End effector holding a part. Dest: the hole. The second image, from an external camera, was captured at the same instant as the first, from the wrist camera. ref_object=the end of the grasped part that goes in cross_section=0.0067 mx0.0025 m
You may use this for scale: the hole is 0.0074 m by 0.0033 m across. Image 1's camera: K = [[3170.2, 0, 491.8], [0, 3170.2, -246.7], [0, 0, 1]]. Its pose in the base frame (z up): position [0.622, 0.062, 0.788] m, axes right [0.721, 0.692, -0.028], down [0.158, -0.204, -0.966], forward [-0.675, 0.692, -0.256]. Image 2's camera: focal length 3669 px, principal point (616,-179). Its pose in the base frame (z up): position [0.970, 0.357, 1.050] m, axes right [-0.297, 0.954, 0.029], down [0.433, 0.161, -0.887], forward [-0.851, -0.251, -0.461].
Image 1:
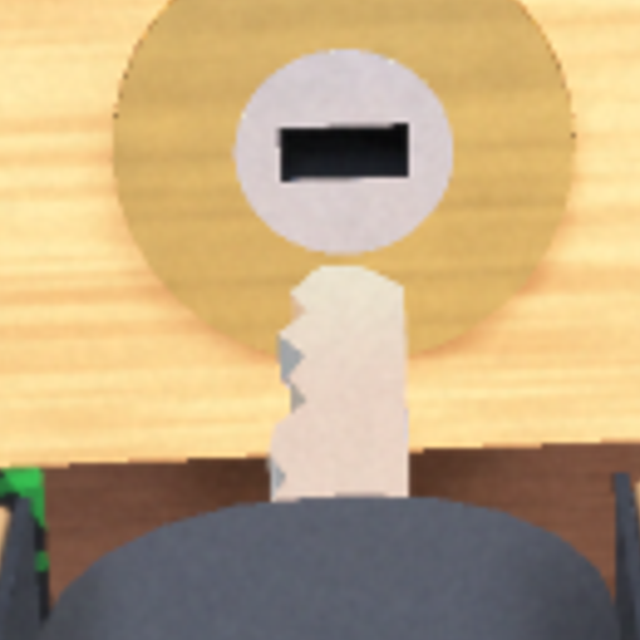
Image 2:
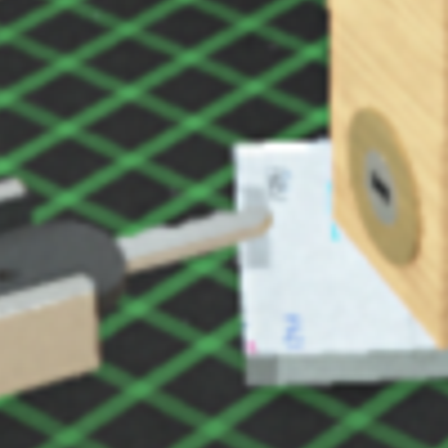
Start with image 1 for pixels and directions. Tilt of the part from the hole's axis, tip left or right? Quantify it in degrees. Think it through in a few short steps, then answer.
Tip at (340,287)
30 mm back along its center line: (332,578)
If it were straight, that would be at (331,581)
The difference has a component of 1.2 px right
At about 23.42 px/mm, that's 1.2 / 23.42 = 0.1 mm
Its tail end leans asin(0.1 / 30) = 0° that way
Answer: 0°
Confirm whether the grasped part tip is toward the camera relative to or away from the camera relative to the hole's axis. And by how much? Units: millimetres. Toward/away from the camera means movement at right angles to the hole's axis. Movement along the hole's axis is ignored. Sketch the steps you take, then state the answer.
Image 1: tip at (340,287), hole at (344,152)
Image 2: tip at (270,215), hole at (380,187)
Let g be the gap along the axis, d the offset away from image 1's camera, and s the offset to the right in image 1
s ≈ 0.0 mm
In image 1 it looks 7.0 mm out along the axis: 0.37 g + 0.93 d = 7.0
In image 2 it looks 18.2 mm out along the axis: 0.93 g + 0.23 d - 0.27 s = 18.2
Solving: g = 19.6 mm, d = -0.3 mm
Answer: toward, 0.3 mm
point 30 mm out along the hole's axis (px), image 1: (337,384)
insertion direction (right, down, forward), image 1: [-0.03, -0.26, 0.97]
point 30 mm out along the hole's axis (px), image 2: (210,233)
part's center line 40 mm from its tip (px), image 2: (36,277)
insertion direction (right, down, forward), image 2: [0.88, -0.20, 0.44]
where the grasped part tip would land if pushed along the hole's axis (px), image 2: (380,186)
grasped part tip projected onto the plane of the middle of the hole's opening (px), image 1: (344,146)
